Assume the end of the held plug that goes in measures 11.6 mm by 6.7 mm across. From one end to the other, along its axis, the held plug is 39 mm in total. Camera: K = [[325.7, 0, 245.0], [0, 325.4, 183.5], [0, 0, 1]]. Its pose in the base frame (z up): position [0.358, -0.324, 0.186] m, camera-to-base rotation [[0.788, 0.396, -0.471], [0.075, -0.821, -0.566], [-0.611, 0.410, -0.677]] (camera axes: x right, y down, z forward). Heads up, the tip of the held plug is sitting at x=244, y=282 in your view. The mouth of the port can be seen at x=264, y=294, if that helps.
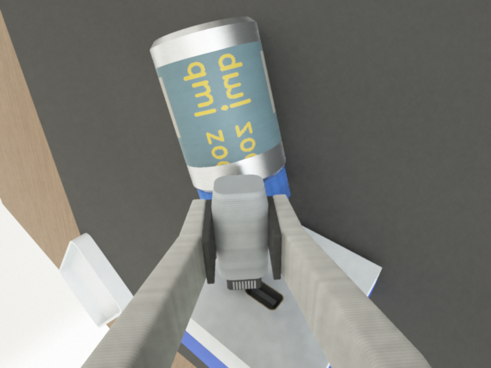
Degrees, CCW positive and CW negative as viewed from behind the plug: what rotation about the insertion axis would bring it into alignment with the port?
-40.4°

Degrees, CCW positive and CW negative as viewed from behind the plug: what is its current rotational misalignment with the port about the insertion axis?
40.4°

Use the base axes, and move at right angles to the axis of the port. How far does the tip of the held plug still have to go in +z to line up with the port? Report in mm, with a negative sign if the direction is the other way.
-2.5

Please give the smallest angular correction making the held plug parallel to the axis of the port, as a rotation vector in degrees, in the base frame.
[0, 0, -8]

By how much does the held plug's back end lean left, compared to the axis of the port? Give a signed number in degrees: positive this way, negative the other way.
+7.1

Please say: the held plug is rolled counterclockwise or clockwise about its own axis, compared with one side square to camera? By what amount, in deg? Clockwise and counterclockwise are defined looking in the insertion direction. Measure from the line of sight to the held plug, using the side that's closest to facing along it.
0.0 deg

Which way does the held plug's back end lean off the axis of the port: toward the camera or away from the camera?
Away

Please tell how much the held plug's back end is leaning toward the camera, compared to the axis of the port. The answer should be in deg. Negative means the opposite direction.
-3.9

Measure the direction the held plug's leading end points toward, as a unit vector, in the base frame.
[0.14, -0.99, 0.00]

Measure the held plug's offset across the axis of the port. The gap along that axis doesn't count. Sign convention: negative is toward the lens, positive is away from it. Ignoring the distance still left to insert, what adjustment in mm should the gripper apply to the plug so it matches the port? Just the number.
-1.3

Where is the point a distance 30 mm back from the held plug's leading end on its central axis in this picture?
x=240, y=209

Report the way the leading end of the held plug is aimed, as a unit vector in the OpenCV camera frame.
[0.04, 0.87, 0.50]

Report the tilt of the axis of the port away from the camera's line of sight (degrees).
37.5 deg

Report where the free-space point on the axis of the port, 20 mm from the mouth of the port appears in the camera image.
x=271, y=253

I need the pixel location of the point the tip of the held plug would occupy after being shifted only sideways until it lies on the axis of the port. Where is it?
x=265, y=288

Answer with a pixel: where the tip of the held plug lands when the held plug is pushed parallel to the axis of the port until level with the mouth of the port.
x=243, y=287

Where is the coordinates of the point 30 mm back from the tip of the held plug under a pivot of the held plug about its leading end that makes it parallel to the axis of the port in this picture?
x=251, y=214
